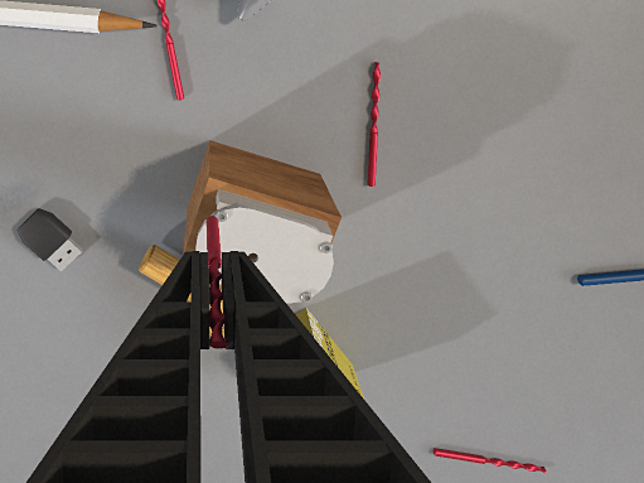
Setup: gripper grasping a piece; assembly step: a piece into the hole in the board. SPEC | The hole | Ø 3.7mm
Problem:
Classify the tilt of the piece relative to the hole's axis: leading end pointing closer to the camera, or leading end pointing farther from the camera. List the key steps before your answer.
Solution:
If it were straight, the piece would be seen about 26° from end-on
It's seen about 23° from end-on
Its tail end leans 26 - 23 = 3° closer to the camera, so its leading end points farther from the camera
Final answer: farther

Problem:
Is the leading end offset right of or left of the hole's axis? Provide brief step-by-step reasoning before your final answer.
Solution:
Leading end at (212, 221), hole at (252, 258)
Gap along the axis ≈ 38.6 mm
Pushed straight in, it lands at (212, 169)
Its miss has a component of 33.4 px left
Scale that way ≈ 2.87 px/mm
Offset = 33.4 / 2.87 = 11.6 mm
Final answer: left

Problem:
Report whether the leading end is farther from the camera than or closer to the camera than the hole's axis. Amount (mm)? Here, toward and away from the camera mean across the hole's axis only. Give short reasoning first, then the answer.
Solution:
Leading end at (212, 221), hole at (252, 258)
Gap along the axis ≈ 38.6 mm
Pushed straight in, it lands at (212, 169)
Its miss has a component of 90.9 px closer to the camera
Scale that way ≈ 2.67 px/mm
Offset = 90.9 / 2.67 = 34.0 mm
Final answer: closer, 34.0 mm

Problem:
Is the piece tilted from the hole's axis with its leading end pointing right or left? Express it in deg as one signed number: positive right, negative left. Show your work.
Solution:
Leading end at (212, 221)
50 mm back along its center line: (217, 326)
If it were straight, that would be at (212, 339)
The difference has a component of 6.7 px right
At about 5.23 px/mm, that's 6.7 / 5.23 = 1.3 mm
Its tail end leans asin(1.3 / 50) = 1° that way, so its leading end points left
Final answer: -1
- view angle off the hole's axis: 30 degrees
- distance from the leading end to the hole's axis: 35.9 mm
